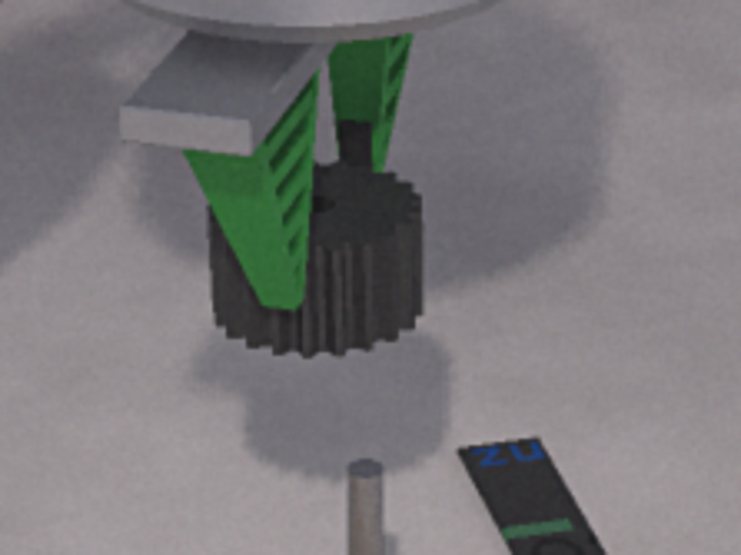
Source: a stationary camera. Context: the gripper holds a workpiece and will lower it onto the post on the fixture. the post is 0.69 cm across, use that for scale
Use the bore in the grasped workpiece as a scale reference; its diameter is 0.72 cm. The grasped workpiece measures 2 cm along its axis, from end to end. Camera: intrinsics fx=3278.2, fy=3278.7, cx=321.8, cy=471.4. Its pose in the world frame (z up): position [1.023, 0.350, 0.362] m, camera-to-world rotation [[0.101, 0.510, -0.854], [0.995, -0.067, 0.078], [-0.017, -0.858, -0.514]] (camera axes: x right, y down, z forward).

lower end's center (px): (318, 308)
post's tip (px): (365, 468)
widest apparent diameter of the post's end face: 38 px
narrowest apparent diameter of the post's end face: 19 px
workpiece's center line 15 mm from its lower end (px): (315, 232)
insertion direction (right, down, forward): [0.02, 0.86, 0.51]
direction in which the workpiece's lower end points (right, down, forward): [0.03, 0.87, 0.50]
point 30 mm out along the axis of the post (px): (363, 323)
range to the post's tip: 60.0 cm
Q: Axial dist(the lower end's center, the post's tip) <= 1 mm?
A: no
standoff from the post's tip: 32.8 mm
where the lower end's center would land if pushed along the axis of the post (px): (321, 467)
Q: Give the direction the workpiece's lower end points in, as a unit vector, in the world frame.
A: [0.02, 0.01, -1.00]
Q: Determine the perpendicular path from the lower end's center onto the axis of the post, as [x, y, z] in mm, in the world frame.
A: [1.5, 7.8, 0.0]
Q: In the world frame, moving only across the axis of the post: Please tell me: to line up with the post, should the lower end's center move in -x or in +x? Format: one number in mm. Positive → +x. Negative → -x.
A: 1.5
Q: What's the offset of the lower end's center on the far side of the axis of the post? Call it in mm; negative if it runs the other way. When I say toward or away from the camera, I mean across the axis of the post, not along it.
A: 0.7
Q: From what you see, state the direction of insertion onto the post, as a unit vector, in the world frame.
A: [0.00, 0.00, -1.00]
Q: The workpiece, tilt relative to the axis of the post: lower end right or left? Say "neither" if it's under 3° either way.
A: neither
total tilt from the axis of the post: 1°
